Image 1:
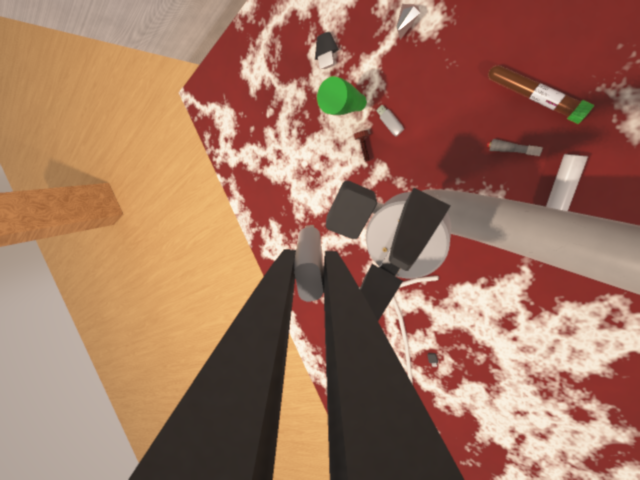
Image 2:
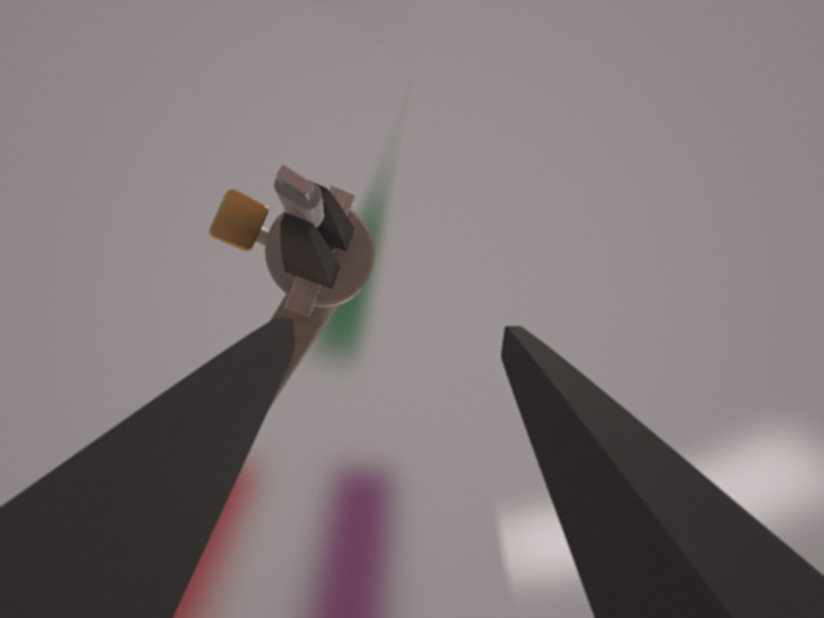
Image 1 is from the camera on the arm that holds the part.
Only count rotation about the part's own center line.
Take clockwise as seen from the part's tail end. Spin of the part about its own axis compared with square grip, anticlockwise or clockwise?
anticlockwise

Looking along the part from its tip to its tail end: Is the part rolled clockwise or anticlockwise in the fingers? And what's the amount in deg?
10° clockwise

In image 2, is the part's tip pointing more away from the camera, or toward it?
toward

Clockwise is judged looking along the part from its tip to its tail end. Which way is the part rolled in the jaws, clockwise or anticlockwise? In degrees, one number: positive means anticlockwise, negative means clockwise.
-10

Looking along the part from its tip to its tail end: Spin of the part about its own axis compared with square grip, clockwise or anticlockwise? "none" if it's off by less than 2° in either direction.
clockwise
